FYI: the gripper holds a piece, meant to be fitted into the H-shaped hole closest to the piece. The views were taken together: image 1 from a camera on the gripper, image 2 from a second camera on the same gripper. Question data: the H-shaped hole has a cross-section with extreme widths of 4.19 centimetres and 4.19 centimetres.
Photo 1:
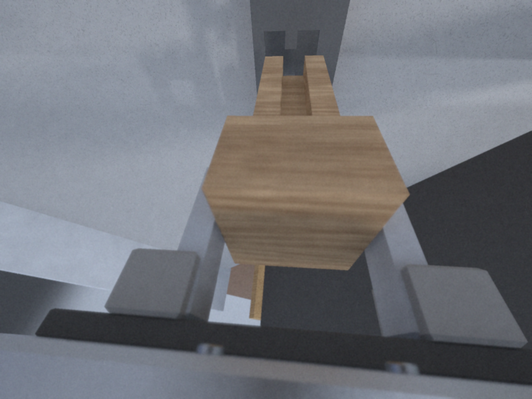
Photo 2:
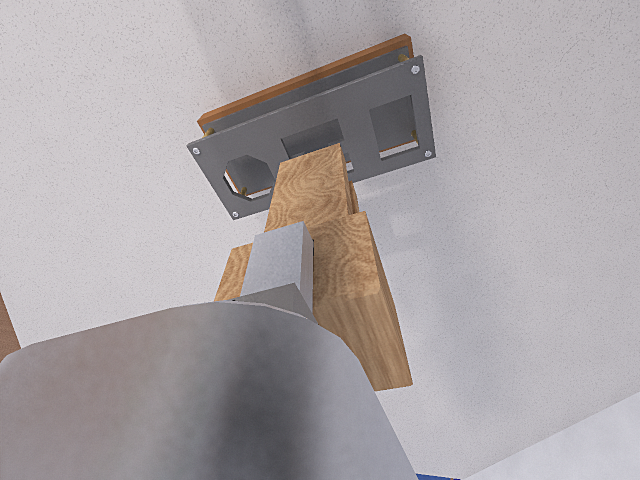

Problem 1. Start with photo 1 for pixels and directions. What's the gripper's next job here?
Move the piece 1.8 mm left. Then slide it straight in.
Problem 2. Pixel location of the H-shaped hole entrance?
(290, 62)
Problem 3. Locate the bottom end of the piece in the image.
(292, 85)
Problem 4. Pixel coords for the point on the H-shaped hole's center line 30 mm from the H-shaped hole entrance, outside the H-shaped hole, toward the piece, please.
(289, 77)
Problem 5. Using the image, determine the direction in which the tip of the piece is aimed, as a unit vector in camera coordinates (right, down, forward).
[0.07, -0.79, 0.61]
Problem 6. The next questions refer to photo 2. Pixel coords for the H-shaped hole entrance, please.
(318, 155)
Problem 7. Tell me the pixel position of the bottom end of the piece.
(319, 179)
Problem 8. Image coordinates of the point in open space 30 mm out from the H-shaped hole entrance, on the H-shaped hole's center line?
(318, 175)
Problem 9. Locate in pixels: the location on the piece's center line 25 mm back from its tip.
(319, 200)
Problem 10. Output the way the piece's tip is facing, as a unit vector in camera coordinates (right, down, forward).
[0.01, -0.62, 0.79]
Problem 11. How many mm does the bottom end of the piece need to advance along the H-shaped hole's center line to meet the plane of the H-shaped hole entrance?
39.5 mm
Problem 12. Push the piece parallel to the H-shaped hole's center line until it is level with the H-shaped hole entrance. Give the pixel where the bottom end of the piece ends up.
(319, 153)
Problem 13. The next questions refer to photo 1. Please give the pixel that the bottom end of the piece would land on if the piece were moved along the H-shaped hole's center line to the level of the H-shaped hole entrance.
(292, 64)
